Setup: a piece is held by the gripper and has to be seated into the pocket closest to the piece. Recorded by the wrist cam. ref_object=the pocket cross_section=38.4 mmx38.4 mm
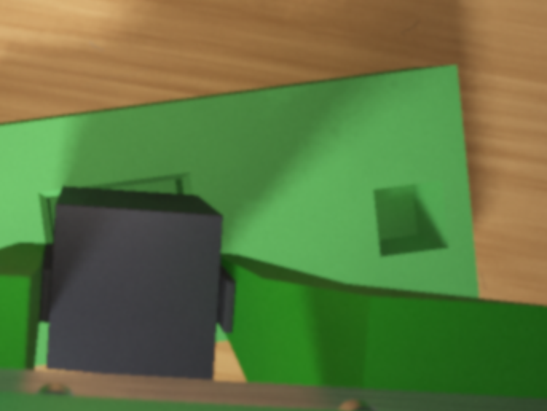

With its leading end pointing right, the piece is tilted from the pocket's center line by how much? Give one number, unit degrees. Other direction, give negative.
2

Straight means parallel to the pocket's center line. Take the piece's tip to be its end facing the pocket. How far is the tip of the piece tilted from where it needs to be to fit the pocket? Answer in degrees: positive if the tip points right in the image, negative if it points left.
+2°

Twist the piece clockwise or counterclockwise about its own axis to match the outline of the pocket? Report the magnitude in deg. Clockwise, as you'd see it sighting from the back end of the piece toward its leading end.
11° counterclockwise

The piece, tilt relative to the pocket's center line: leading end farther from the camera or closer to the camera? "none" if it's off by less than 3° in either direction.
Farther

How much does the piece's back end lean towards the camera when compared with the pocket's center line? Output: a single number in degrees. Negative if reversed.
4

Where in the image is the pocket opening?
[123, 257]

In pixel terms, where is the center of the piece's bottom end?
[125, 257]

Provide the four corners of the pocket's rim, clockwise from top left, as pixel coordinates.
[46, 198], [183, 180], [200, 314], [64, 332]

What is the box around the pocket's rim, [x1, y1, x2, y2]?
[46, 180, 200, 332]

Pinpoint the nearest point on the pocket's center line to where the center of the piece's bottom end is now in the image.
[124, 259]

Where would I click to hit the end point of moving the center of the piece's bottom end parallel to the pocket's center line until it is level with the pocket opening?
[124, 254]

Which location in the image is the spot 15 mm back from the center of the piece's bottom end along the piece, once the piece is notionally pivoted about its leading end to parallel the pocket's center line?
[133, 280]
